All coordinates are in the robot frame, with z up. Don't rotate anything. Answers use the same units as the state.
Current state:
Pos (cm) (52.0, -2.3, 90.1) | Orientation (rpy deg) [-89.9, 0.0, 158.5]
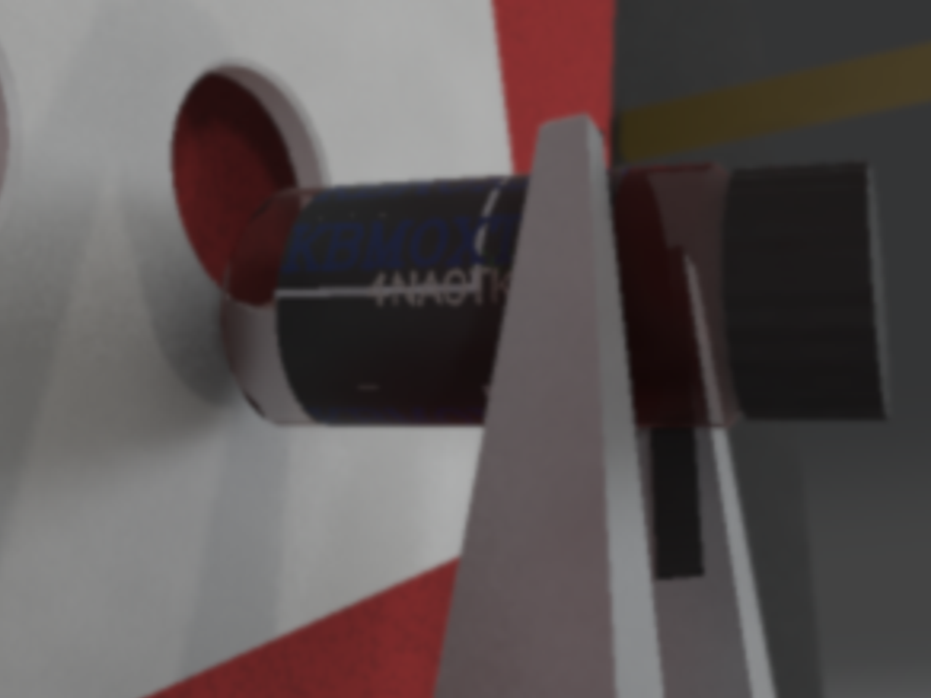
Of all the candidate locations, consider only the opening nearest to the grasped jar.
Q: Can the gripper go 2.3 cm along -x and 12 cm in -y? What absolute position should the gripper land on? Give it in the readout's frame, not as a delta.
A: (49.7, -14.3, 90.1)
